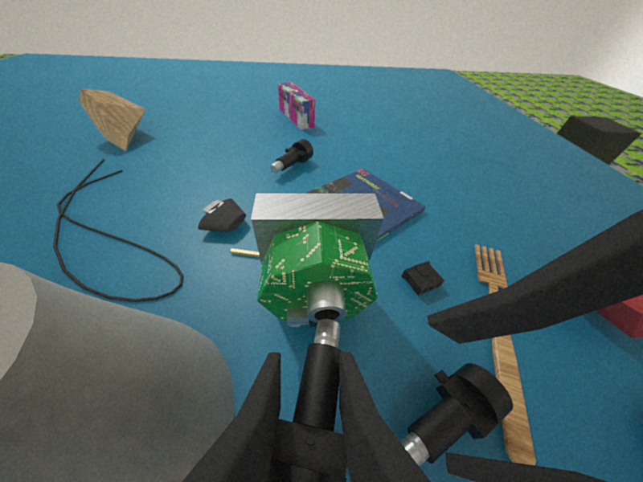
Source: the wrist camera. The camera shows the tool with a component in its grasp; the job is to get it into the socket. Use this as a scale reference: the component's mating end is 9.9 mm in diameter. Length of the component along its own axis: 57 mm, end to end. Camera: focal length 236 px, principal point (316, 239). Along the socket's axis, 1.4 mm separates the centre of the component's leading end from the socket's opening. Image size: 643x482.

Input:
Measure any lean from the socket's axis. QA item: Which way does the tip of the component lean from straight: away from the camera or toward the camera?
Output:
The tip leans 2° away from the camera.
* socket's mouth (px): (326, 315)
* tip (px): (329, 324)

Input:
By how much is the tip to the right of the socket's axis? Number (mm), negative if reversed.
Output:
0.6

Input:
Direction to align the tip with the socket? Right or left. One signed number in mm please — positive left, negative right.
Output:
0.6
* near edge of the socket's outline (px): (326, 309)

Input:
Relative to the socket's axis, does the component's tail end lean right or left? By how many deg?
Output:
13° left

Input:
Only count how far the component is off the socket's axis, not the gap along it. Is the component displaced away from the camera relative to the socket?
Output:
Yes
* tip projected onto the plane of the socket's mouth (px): (328, 321)
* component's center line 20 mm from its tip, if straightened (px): (333, 375)
